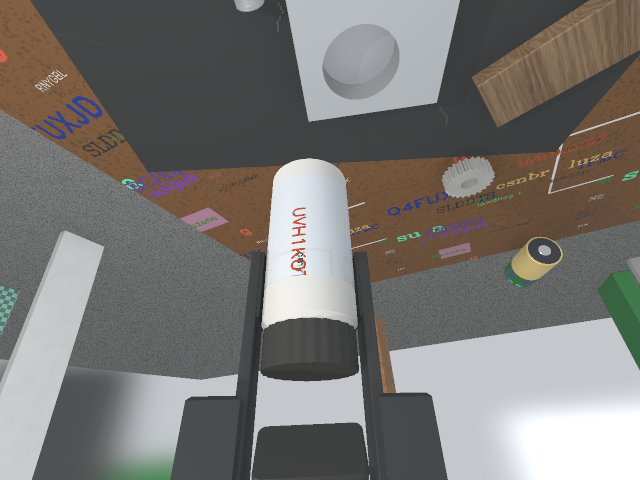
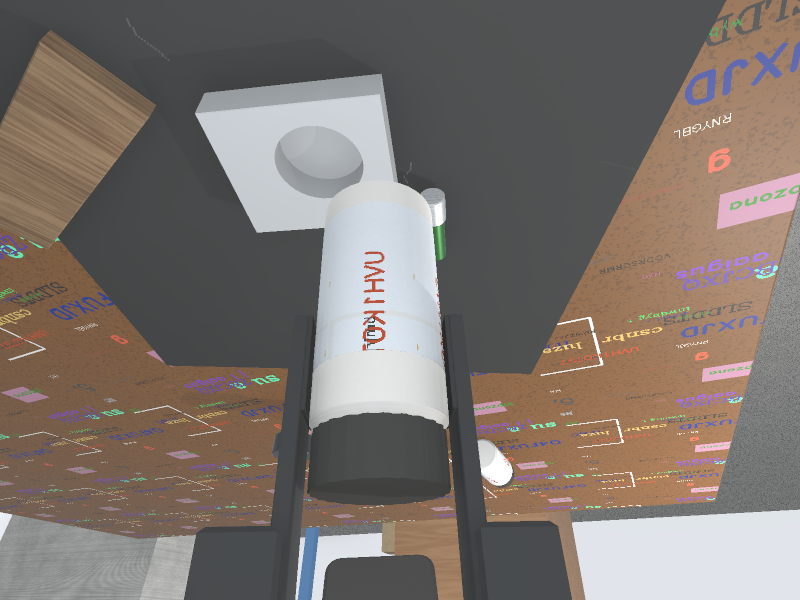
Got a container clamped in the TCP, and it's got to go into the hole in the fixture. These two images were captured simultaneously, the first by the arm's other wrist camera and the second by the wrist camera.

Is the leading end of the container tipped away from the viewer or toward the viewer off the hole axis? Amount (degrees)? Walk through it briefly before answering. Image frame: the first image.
If it were straight, the container would be seen about 50° from end-on
It's seen about 47° from end-on
Its rear end leans 50 - 47 = 3° toward the viewer, so its leading end points away from the viewer
Answer: away, 3°

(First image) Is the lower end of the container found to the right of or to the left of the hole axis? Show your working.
Leading end at (309, 182), hole at (360, 65)
Gap along the axis ≈ 48.9 mm
Pushed straight in, it lands at (304, 108)
Its miss has a component of 61.1 px to the left
Scale that way ≈ 2.09 px/mm
Offset = 61.1 / 2.09 = 29.2 mm
Answer: left

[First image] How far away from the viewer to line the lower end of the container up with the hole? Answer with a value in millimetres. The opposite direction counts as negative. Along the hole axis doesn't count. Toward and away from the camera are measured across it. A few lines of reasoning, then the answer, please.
The first image: leading end at (309, 182), hole at (360, 65)
The second image: leading end at (378, 214), hole at (319, 164)
Let g be the gap along the axis, d the offset away from the first image's camera, and s the offset to the right in the first image
s ≈ -29.2 mm
In the first image it looks 36.4 mm out along the axis: 0.54 g + 0.83 d + 0.14 s = 36.4
In the second image it looks 10.0 mm out along the axis: 0.64 g - 0.7 d + 0.32 s = 10.0
Solving: g = 48.8 mm, d = 17.0 mm
Answer: -17.0

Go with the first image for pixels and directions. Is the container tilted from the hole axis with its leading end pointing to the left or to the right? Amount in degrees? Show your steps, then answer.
Leading end at (309, 182)
50 mm back along its center line: (309, 289)
If it were straight, that would be at (316, 292)
The difference has a component of 5.4 px to the left
At about 2.84 px/mm, that's 5.4 / 2.84 = 1.9 mm
Its rear end leans asin(1.9 / 50) = 2° that way, so its leading end points to the right
Answer: right, 2°
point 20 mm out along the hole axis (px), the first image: (367, 93)
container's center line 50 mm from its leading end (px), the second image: (379, 371)
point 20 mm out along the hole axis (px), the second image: (312, 199)
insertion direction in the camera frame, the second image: [0.03, -0.81, 0.58]
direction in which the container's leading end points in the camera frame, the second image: [-0.02, -0.84, 0.54]
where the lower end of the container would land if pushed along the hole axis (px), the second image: (385, 118)

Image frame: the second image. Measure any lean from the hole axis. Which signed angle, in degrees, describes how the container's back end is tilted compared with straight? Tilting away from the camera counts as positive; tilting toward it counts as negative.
+2°

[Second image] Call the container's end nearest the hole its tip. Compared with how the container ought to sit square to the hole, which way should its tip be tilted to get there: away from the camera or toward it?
Away from the camera
